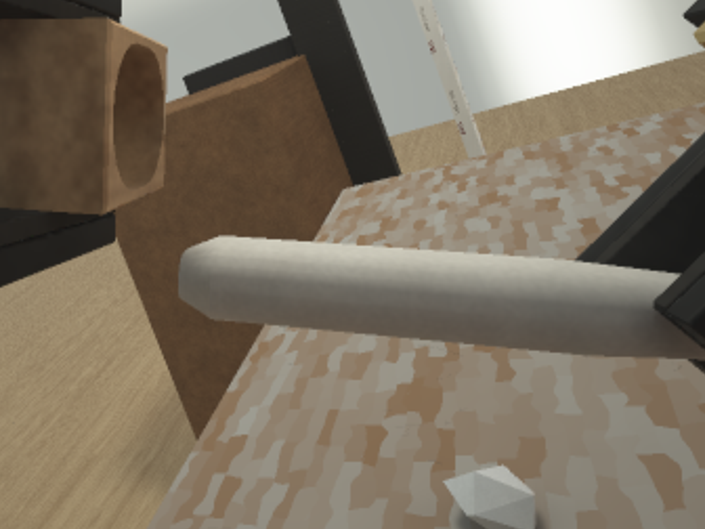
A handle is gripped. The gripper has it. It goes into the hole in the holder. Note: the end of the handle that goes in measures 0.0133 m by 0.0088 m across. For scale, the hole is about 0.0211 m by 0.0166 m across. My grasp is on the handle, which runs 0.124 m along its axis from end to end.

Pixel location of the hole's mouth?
[142, 116]
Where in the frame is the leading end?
[183, 272]
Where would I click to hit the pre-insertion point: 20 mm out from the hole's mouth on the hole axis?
[318, 121]
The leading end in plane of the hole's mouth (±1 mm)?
no
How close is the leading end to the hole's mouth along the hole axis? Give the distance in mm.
4 mm
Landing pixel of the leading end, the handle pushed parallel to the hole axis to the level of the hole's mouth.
[148, 269]
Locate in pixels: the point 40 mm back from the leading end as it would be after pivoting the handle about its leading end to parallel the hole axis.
[549, 305]
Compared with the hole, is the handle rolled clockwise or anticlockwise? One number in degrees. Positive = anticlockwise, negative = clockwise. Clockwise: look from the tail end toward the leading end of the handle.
0
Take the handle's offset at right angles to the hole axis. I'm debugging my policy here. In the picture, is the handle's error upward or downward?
Downward
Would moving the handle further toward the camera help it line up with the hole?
Yes
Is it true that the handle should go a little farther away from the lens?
No
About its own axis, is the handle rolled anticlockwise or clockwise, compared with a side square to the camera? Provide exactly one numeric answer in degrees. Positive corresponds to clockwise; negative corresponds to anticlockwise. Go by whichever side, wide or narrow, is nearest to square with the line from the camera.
-15
